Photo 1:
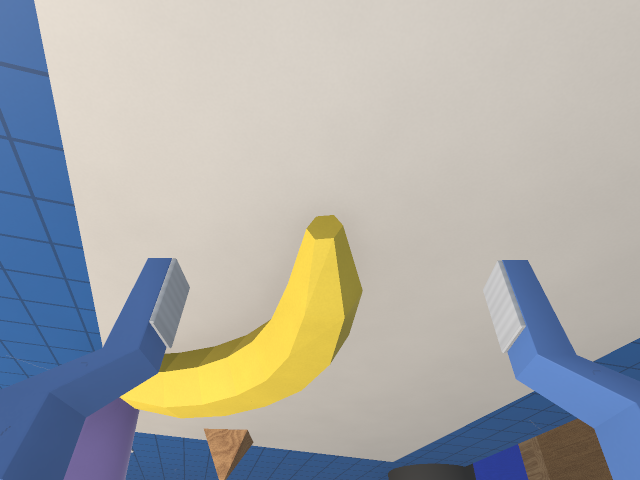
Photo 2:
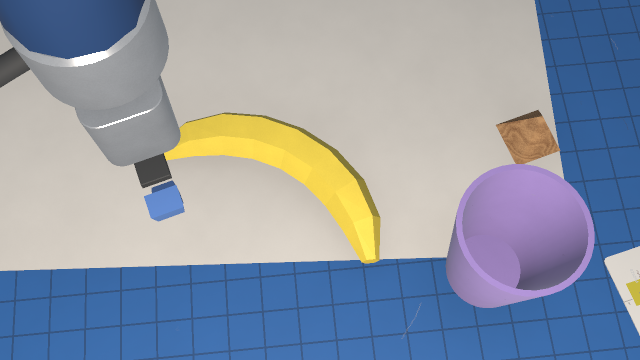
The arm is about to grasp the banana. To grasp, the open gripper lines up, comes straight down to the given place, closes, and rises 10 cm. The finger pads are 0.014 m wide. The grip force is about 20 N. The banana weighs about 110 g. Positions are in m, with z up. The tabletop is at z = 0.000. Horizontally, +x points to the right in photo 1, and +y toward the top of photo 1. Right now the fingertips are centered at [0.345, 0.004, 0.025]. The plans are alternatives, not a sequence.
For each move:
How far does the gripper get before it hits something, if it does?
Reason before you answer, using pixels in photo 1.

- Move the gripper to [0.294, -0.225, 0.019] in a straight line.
Path of the gripper's tip: [334, 274] to [257, 450]
Height above the table: 0.025 m to 0.019 m
After 0.091 m, a finger hits the banana at [195, 387].
Answer: About 0.091 m

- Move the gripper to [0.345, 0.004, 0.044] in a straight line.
Path of the gripper's tip: [334, 274] to [334, 329]
Height above the table: 0.025 m to 0.044 m
Nothing is in the way.
Answer: All the way

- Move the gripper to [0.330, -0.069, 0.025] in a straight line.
Path of the gripper's tip: [334, 274] to [294, 373]
Height above the table: 0.025 m to 0.025 m
Nothing is in the way.
Answer: All the way
